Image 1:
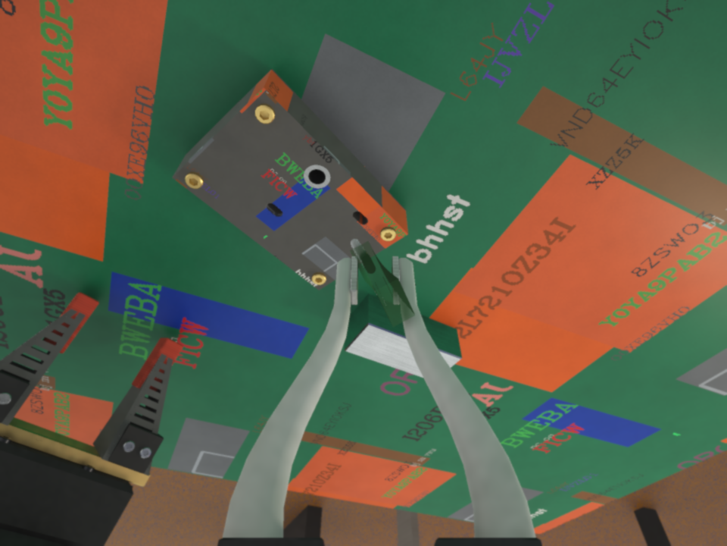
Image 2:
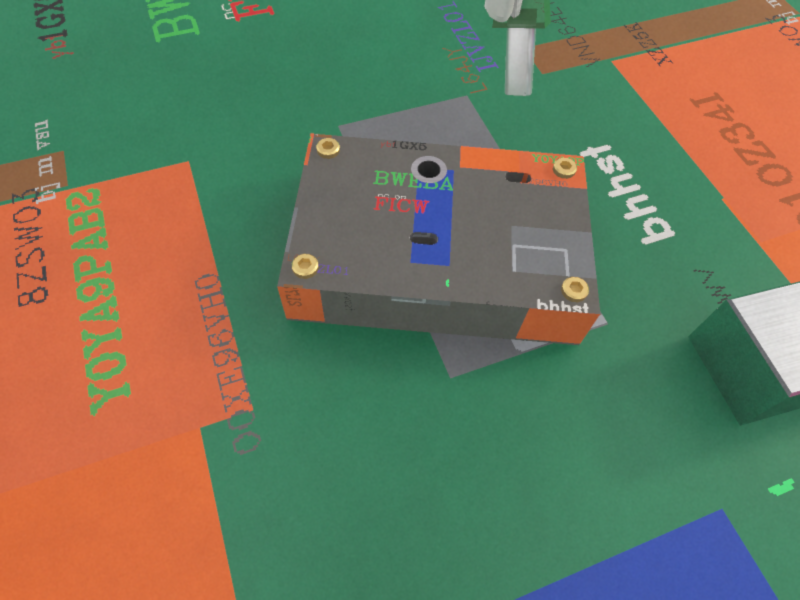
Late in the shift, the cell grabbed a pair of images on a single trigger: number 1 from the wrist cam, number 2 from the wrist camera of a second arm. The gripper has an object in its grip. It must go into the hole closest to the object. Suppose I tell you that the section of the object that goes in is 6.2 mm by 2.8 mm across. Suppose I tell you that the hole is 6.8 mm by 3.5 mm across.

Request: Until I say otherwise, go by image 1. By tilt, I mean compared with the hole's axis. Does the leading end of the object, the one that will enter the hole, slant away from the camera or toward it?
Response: away
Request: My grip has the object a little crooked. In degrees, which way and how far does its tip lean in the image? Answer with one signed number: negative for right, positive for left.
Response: 13°
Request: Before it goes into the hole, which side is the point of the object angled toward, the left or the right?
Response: It's angled toward the left.
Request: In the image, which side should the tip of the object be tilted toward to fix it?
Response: Right
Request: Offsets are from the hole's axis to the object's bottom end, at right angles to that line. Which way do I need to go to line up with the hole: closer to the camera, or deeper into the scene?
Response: Deeper into the scene.
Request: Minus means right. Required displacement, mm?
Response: -1.1 mm
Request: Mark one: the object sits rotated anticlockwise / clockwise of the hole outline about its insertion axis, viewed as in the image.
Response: clockwise
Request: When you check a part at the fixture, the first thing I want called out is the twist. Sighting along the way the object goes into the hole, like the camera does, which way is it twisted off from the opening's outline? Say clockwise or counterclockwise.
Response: clockwise
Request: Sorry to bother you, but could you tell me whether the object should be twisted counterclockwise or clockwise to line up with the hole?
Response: Counterclockwise
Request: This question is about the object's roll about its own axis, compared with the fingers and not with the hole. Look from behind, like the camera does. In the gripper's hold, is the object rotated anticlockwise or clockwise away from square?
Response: It's rotated anticlockwise by 24 degrees.
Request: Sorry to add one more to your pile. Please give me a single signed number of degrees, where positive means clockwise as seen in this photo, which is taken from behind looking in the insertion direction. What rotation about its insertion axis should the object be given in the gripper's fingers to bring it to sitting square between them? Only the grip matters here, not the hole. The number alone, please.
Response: 24
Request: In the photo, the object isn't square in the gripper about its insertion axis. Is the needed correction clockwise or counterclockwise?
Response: Clockwise
